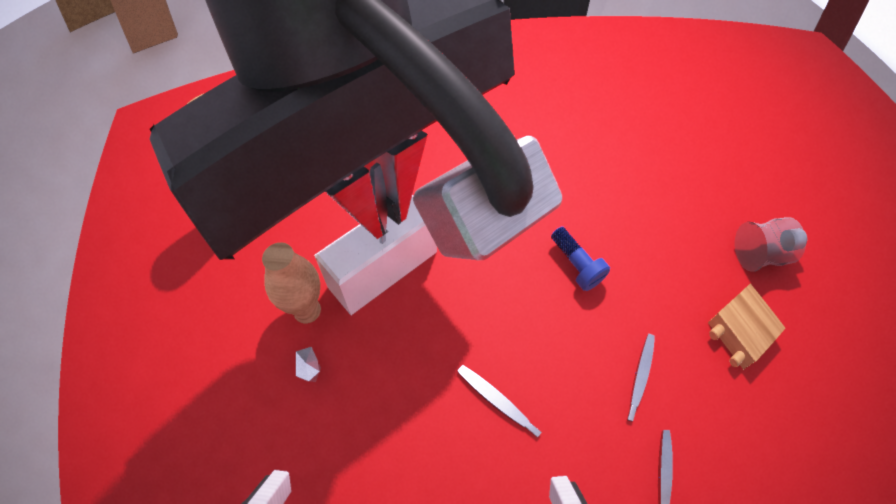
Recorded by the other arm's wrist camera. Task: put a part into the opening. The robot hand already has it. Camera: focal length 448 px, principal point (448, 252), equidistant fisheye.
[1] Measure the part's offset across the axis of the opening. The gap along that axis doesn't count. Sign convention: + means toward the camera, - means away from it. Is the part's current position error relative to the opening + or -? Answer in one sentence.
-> The error is +.

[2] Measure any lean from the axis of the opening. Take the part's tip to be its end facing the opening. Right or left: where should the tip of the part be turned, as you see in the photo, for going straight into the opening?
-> right

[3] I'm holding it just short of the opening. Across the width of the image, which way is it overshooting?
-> To the left.

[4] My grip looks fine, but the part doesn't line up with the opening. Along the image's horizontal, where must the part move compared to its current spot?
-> To the right of it.

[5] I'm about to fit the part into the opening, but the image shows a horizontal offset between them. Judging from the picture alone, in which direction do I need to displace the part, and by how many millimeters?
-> Right, 1.9 mm.
